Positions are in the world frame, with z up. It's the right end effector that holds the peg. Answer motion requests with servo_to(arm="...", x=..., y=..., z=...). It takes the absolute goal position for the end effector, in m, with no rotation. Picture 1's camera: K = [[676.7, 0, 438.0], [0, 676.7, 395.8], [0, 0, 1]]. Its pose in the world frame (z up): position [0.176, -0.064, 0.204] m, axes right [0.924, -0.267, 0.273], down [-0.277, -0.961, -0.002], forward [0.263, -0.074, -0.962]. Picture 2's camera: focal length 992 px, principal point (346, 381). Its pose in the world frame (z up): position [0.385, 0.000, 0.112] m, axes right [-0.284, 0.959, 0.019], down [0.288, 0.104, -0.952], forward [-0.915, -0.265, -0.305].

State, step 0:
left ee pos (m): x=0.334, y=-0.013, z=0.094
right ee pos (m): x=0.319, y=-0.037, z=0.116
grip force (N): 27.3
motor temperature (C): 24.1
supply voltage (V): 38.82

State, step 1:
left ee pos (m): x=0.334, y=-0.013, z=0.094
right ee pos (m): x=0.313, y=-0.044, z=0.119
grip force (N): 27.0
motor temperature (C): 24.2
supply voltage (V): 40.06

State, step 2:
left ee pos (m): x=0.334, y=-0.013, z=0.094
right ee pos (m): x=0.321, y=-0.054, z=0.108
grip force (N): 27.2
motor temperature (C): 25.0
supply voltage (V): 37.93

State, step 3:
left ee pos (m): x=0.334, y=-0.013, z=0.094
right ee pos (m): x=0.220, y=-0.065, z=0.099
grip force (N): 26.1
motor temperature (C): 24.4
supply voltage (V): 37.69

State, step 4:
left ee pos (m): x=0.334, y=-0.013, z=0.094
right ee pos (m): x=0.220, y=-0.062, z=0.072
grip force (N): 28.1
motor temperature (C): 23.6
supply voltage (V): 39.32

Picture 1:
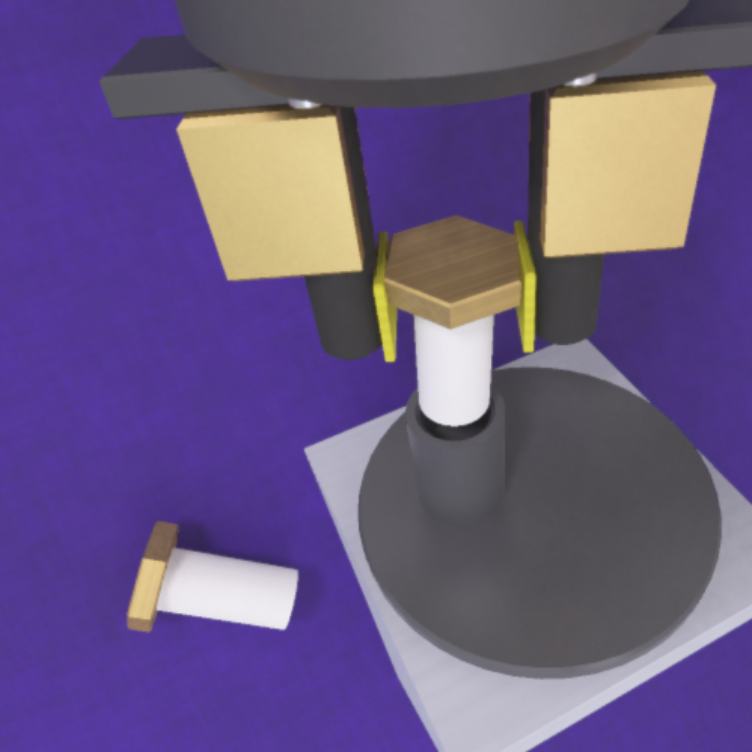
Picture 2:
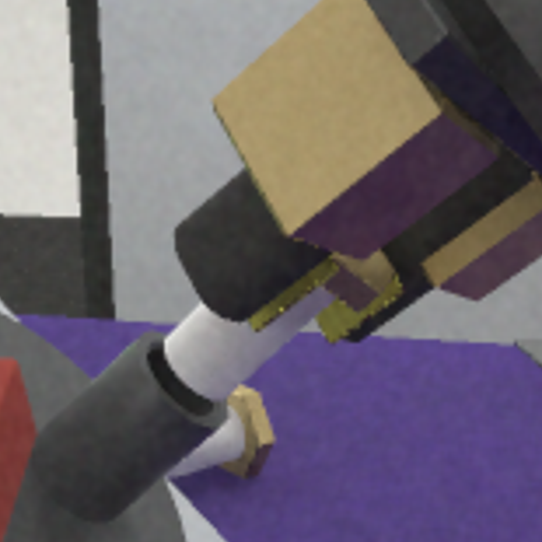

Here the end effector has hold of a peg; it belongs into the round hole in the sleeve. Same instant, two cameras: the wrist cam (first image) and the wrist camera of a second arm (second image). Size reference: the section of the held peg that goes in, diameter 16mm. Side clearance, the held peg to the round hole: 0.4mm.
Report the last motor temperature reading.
23.6 C
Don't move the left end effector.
servo_to(arm="left", x=0.334, y=-0.013, z=0.094)
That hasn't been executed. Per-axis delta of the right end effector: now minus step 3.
x=0.000, y=0.003, z=-0.027
